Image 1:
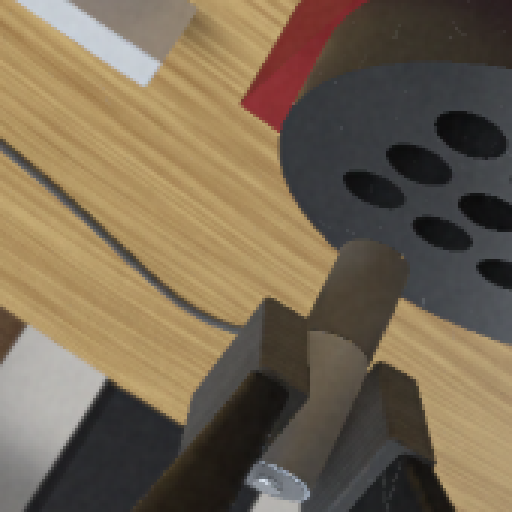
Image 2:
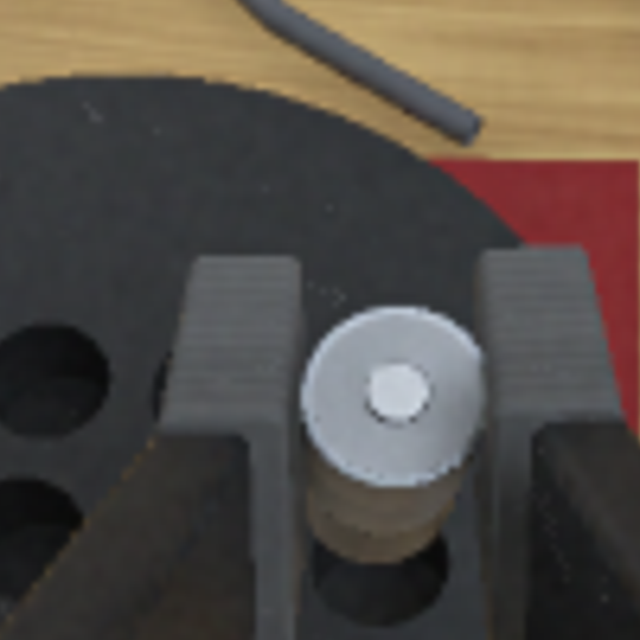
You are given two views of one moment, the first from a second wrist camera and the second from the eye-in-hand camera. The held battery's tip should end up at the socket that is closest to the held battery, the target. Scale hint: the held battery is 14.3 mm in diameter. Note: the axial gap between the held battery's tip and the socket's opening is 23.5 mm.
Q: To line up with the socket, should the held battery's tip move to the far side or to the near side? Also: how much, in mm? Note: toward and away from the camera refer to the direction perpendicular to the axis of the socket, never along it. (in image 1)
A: 0 mm
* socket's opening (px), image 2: [380, 563]
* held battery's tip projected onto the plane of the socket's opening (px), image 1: [419, 165]
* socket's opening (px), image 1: [418, 165]

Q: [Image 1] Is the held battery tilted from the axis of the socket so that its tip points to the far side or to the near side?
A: far side
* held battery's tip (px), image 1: [375, 261]
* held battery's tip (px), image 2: [376, 493]
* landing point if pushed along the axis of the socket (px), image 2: [378, 564]
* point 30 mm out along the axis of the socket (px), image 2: [378, 471]

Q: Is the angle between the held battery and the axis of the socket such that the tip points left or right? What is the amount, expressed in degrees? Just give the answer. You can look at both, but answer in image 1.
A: left, 1°
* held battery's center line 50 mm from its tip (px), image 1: [269, 481]
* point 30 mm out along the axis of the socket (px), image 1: [361, 289]
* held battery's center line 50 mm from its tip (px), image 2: [397, 395]

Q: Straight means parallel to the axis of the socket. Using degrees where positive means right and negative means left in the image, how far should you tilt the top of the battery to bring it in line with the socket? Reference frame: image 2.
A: -2°

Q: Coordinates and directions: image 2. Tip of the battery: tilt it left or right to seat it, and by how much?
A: Right by 2°
